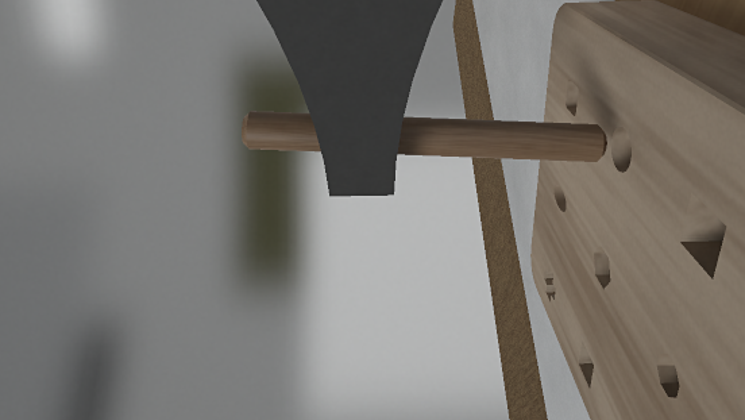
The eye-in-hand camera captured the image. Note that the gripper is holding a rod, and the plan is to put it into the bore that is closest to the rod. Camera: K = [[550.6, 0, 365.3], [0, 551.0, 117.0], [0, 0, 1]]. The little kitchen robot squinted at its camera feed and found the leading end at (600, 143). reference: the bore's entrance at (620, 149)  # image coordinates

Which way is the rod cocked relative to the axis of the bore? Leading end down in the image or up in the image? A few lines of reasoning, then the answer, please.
Leading end at (600, 143)
50 mm back along its center line: (321, 132)
If it were straight, that would be at (322, 150)
The difference has a component of 18.0 px up in the image
At about 5.59 px/mm, that's 18.0 / 5.59 = 3.2 mm
Its rear end leans asin(3.2 / 50) = 4° that way, so its leading end points down in the image
Answer: Down

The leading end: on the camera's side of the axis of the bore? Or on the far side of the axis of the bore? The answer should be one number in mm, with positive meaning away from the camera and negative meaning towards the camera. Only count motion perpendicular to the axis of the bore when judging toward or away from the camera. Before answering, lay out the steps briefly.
Leading end at (600, 143), bore at (620, 149)
Gap along the axis ≈ 4.0 mm
Pushed straight in, it lands at (623, 142)
Its miss has a component of 2.8 px towards the camera
Scale that way ≈ 2.46 px/mm
Offset = 2.8 / 2.46 = 1.1 mm
Answer: -1.1

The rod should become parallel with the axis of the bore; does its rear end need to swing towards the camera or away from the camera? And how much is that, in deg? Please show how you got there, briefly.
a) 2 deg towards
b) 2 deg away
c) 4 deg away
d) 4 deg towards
If it were straight, the rod would be seen about 68° from end-on
It's seen about 66° from end-on
Its rear end leans 68 - 66 = 2° towards the camera, so its leading end points away from the camera
Answer: b

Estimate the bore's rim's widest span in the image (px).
46 px

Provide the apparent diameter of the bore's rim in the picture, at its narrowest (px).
20 px
